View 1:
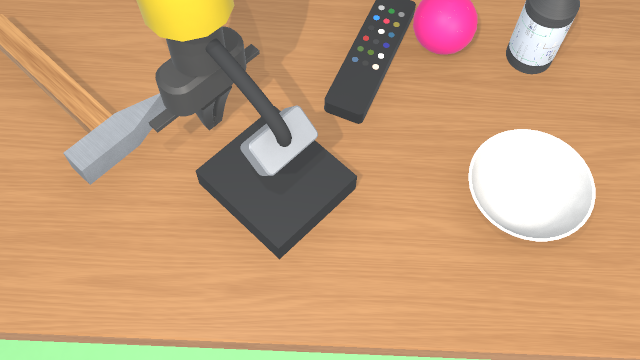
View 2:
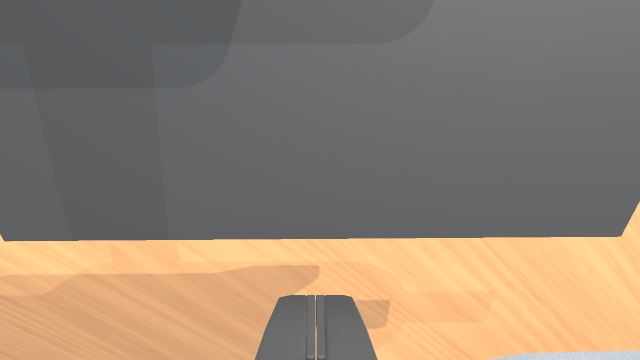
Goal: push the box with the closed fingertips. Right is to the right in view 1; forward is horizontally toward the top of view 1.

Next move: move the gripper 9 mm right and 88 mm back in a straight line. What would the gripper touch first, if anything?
The box
